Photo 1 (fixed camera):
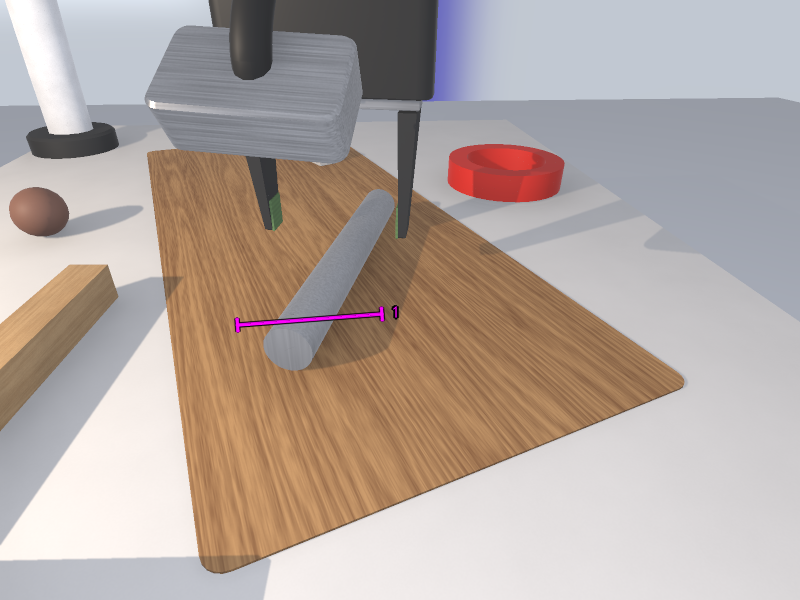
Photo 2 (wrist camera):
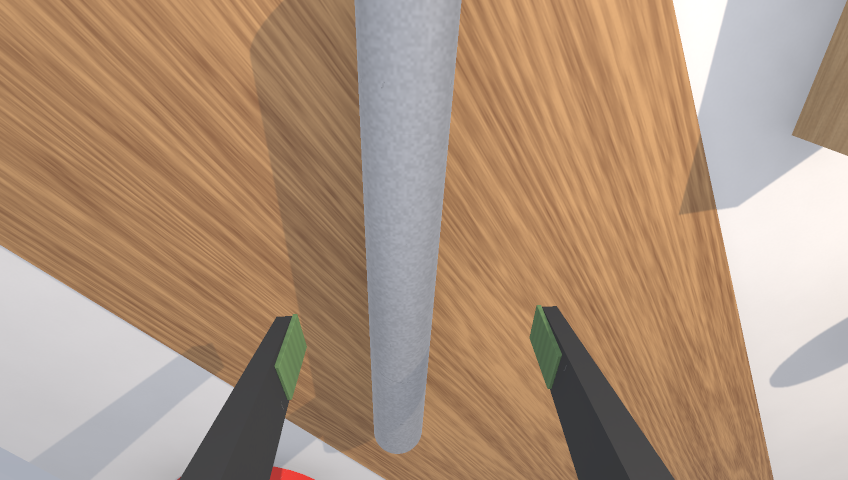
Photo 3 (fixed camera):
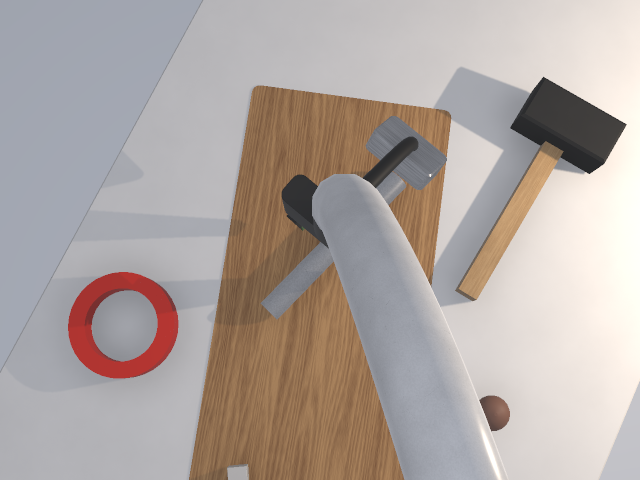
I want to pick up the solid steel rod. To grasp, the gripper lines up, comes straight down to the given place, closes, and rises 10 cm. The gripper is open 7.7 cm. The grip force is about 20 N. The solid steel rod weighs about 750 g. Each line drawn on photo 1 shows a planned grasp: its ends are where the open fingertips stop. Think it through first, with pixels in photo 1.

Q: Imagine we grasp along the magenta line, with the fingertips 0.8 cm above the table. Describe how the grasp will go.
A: Open fingertips: (237, 325) and (381, 313)
Way in: clear.
The fingers overlap it by 1.7 cm from their tips.
Width at the pads: 3.1 cm
Once gripped, the pads press on it about 20° from head-on.
Weight: about 750 g
Center of mass: (345, 257), 6.7 cm horizontally from the middle of where it's gripped
That's more twist than the pads can resist.
Answer: It swings in the fingers, since they grip too far from its center of mass.
